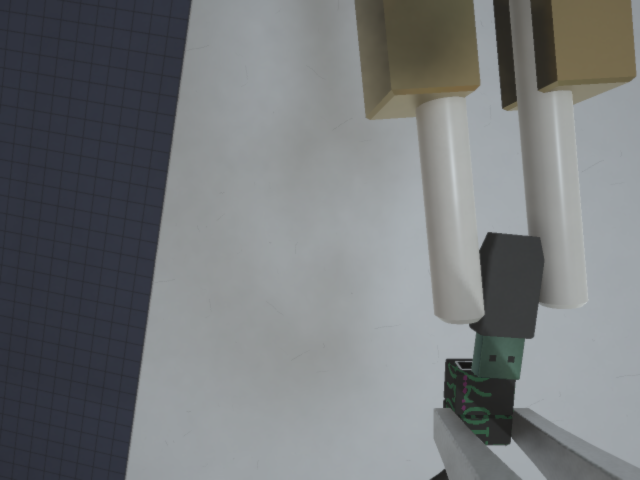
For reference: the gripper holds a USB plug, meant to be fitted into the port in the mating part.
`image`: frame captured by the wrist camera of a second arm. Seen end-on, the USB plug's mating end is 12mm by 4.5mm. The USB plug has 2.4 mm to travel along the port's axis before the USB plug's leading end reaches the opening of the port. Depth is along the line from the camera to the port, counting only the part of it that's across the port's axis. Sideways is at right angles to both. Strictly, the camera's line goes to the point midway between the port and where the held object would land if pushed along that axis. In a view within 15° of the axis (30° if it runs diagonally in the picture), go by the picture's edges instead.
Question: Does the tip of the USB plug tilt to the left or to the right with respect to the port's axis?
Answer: Left

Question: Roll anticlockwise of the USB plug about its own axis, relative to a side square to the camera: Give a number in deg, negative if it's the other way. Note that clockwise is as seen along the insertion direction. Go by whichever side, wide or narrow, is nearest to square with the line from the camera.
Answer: 31

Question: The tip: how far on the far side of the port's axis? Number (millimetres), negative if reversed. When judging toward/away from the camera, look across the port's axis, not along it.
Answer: -10.0

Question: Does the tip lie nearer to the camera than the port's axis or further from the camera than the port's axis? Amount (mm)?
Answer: 10.0 mm nearer

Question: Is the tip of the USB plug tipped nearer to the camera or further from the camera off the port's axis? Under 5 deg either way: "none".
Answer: Nearer

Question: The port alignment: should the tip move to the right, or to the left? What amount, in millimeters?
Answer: 4.3 mm left

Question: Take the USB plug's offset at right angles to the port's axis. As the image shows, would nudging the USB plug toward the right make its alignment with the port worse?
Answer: Yes
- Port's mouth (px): [479, 365]
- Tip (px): [495, 375]
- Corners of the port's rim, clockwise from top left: [456, 361], [496, 361], [503, 369], [462, 369]
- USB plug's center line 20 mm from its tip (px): [504, 304]
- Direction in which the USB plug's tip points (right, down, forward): [-0.10, 0.99, 0.07]
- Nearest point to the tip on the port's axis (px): [480, 358]
